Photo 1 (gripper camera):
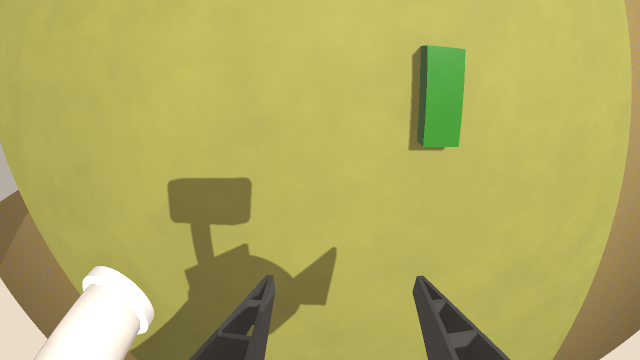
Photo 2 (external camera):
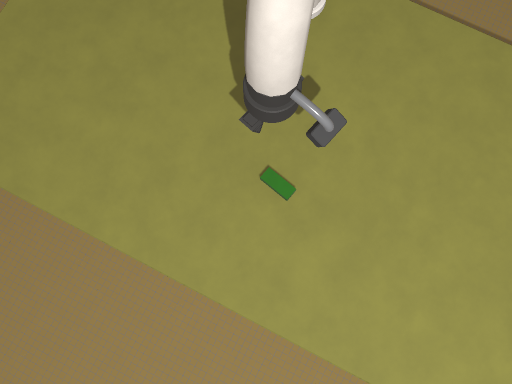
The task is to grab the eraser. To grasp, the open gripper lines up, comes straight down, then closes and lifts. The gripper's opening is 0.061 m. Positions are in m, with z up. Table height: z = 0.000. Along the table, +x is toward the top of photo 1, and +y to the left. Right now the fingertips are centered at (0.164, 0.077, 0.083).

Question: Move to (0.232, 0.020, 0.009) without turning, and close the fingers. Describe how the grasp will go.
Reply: It's held firmly, and lifts cleanly.
